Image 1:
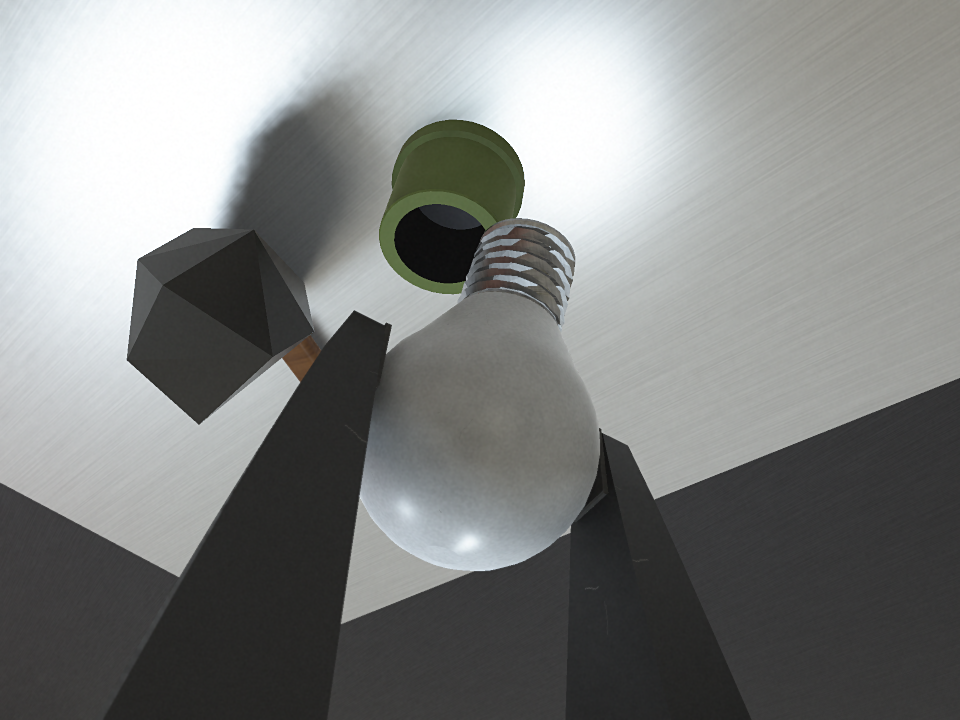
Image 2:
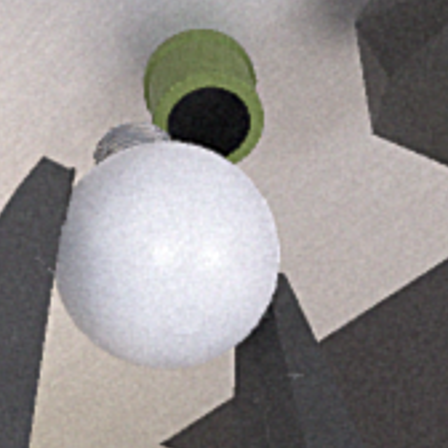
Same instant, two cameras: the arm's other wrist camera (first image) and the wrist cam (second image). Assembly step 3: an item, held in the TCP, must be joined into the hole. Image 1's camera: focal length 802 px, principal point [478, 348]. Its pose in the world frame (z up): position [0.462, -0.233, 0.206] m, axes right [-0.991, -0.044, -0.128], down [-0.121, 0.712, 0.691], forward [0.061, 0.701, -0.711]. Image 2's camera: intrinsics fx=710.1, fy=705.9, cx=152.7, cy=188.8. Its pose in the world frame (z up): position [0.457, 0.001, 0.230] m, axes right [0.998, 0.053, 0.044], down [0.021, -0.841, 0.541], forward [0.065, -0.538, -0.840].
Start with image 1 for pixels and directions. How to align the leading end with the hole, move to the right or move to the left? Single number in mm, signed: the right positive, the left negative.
-22
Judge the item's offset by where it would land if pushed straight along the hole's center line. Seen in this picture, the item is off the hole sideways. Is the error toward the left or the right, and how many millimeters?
Toward the right, 22 mm
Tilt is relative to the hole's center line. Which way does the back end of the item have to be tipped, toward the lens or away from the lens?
Toward the lens
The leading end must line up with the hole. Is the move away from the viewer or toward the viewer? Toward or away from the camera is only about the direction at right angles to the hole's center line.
Away
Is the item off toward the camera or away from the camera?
toward the camera
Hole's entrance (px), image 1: [442, 245]
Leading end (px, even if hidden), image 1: [527, 253]
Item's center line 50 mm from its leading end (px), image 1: [482, 413]
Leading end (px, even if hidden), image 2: [133, 158]
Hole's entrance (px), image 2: [208, 125]
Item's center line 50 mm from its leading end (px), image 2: [160, 238]
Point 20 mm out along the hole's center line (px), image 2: [216, 157]
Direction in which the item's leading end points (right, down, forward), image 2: [-0.15, -0.43, 0.89]
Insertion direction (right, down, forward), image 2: [-0.04, -0.54, 0.84]
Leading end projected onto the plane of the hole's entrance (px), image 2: [133, 144]
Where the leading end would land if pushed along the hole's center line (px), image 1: [530, 232]
